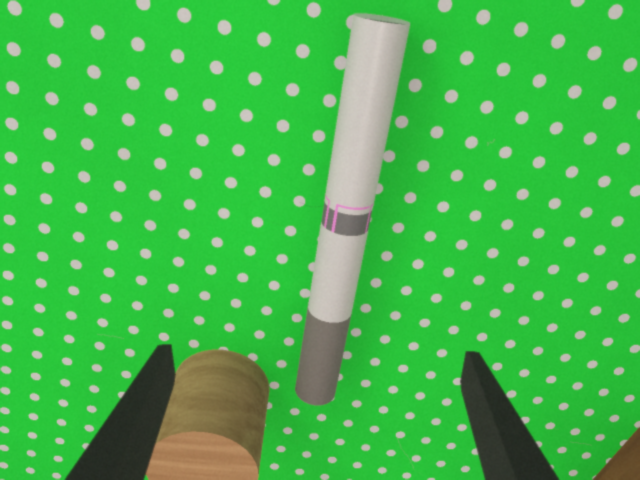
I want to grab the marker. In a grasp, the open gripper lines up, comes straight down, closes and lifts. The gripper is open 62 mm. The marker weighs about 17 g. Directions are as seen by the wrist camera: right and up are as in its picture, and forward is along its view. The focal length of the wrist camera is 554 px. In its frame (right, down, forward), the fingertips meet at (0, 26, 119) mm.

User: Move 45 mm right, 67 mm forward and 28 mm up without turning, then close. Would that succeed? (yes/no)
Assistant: no
